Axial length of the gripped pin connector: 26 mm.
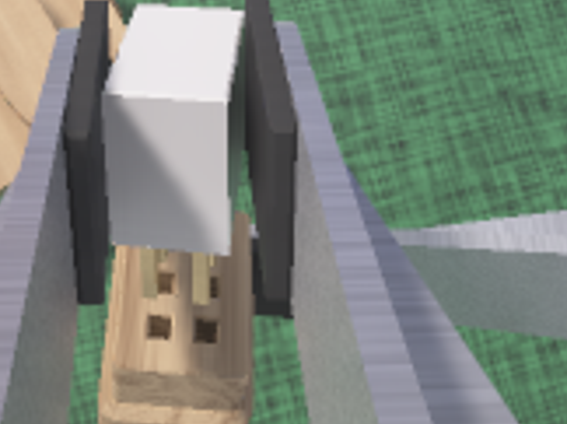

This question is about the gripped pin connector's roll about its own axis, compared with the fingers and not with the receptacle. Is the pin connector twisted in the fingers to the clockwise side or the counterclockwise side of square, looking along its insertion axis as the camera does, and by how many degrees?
the clockwise side, 10 degrees
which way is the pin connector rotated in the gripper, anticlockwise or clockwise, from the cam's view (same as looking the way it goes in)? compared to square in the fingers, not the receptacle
clockwise
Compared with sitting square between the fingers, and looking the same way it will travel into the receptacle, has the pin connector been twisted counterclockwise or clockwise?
clockwise
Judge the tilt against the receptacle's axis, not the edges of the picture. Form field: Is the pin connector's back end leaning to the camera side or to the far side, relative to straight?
The back end leans 18° to the far side.
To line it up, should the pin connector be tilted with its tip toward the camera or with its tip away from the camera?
Tilt it 18° with its tip away from the camera.
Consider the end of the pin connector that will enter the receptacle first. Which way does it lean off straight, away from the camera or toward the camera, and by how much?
Toward the camera, 18°
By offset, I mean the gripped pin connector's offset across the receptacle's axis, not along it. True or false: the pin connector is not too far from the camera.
True
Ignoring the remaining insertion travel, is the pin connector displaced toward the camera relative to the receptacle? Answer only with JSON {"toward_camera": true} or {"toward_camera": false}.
{"toward_camera": true}
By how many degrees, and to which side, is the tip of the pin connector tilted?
7° to the right
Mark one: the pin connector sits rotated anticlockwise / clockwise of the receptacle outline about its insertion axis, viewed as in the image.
clockwise
